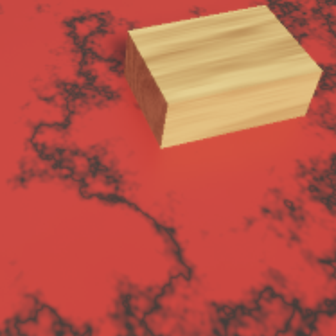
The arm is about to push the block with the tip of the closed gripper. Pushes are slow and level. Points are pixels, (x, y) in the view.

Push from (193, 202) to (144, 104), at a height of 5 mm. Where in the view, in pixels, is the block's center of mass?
(215, 72)

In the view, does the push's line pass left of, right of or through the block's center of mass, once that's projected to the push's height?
Left of it

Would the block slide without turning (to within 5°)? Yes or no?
No
